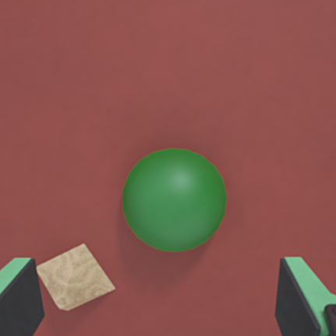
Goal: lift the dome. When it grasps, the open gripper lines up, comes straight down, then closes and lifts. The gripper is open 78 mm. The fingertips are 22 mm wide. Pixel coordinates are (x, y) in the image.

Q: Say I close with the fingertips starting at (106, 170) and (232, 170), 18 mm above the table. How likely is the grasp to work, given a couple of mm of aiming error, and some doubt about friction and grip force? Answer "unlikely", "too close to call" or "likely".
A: unlikely
